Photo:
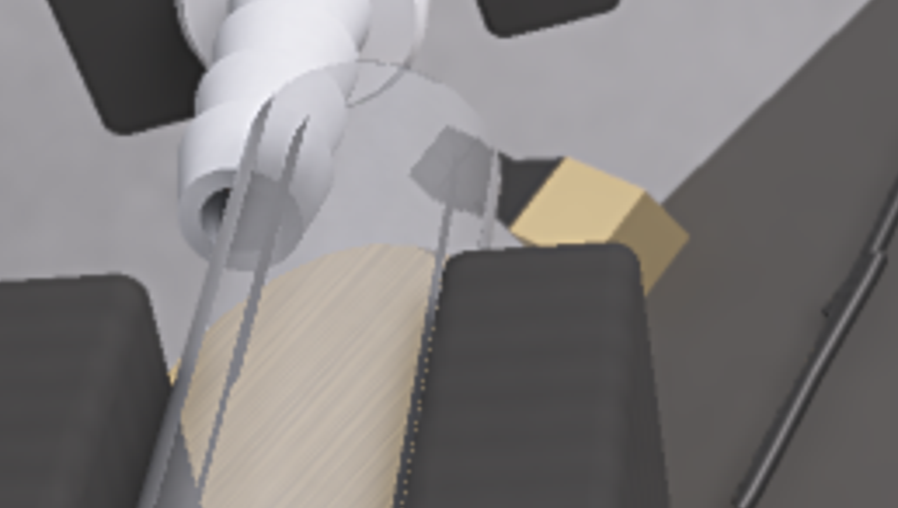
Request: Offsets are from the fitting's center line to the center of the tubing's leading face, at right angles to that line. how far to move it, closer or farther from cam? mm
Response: farther, 5.6 mm
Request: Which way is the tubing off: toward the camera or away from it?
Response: Toward the camera, 5.6 mm.
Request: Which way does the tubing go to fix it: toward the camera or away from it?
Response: Away from the camera, 5.6 mm.
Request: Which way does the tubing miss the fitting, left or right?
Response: right
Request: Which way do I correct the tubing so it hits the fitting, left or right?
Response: left
